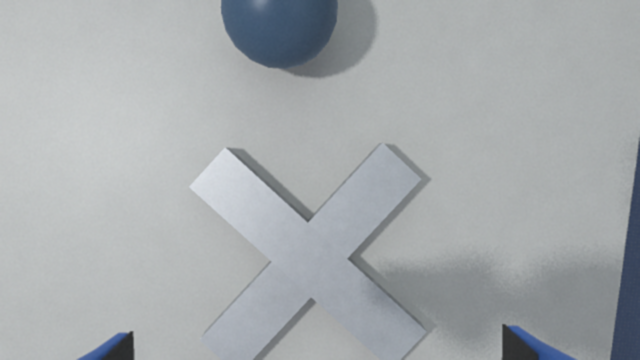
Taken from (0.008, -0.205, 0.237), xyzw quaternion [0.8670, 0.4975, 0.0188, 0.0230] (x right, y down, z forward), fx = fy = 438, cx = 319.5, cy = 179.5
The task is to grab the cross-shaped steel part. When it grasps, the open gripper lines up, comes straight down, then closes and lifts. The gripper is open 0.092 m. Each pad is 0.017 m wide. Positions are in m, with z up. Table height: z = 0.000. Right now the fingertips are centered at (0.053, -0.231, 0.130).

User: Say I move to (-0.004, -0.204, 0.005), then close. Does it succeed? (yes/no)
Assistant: no
